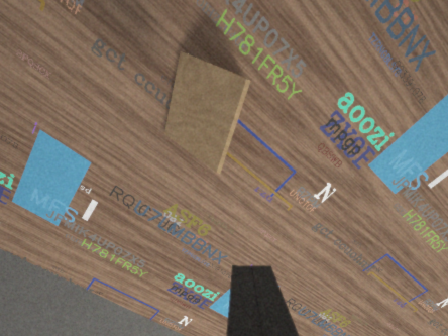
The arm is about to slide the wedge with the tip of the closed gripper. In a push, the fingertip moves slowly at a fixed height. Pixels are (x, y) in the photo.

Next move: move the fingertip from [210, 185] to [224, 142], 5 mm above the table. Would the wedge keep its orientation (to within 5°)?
No

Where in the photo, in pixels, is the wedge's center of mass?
[210, 113]

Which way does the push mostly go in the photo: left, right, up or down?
up
